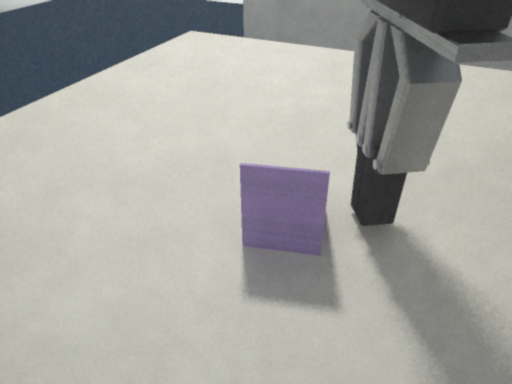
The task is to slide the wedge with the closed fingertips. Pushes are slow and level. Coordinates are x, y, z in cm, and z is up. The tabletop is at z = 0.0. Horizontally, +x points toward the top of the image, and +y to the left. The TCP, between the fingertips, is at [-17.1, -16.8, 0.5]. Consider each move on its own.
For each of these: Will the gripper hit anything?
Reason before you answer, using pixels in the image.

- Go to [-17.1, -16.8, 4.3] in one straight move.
Path of the gripper's tip: [371, 213] to [382, 153]
Height above the table: 0.5 cm to 4.3 cm
Nothing is in the way.
Answer: No

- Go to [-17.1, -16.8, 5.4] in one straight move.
Path of the gripper's tip: [371, 213] to [386, 134]
Height above the table: 0.5 cm to 5.4 cm
Nothing is in the way.
Answer: No

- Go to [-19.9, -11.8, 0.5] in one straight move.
Path of the gripper's tip: [371, 213] to [284, 247]
Height above the table: 0.5 cm to 0.5 cm
After 1.9 cm, a finger hits the wedge at [325, 196].
Answer: Yes
